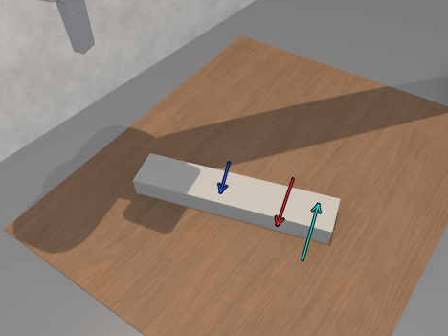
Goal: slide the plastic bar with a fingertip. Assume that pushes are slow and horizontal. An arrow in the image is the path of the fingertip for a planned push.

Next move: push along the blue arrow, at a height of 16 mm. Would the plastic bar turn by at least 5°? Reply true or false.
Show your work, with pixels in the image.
The push goes from (228, 162) to (220, 192).
In the image, it goes mostly down.
The center of mass is at (233, 195).
The push's line passes left of the center of mass.
Pushing down, left of the center of mass, turns it counterclockwise.
Answer: true
